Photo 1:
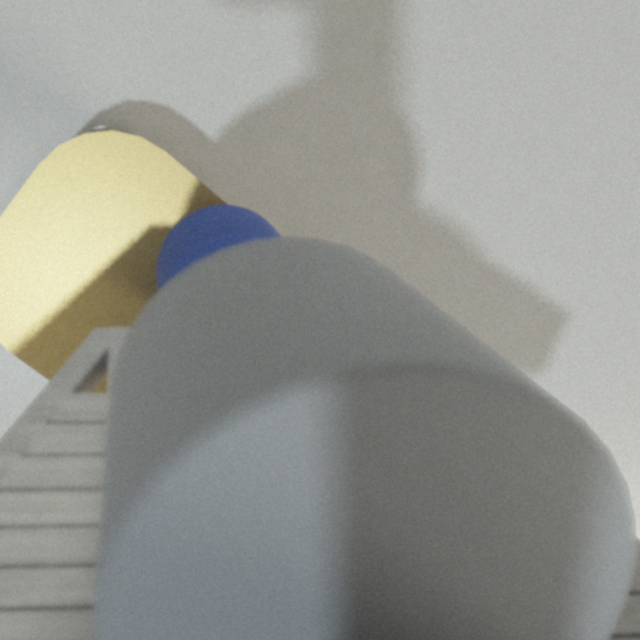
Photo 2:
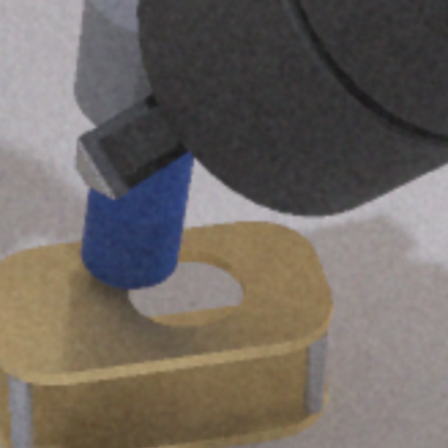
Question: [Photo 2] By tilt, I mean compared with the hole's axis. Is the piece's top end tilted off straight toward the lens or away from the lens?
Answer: Toward the lens, 3 degrees.
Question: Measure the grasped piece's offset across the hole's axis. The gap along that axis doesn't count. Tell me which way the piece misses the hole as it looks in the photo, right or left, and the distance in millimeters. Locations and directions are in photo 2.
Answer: Left, 13.1 millimeters
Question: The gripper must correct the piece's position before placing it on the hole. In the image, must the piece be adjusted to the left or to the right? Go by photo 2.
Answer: To the right
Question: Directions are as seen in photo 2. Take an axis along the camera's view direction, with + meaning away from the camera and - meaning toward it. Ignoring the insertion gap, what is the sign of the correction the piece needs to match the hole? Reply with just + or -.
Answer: -
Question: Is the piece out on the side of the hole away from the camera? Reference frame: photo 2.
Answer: Yes
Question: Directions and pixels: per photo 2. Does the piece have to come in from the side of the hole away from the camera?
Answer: Yes
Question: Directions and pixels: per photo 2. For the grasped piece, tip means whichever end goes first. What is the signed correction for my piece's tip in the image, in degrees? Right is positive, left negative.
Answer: 6°
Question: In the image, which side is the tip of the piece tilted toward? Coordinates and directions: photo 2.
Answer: Left
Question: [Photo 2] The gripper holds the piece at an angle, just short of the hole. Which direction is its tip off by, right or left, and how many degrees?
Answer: Left, 6 degrees
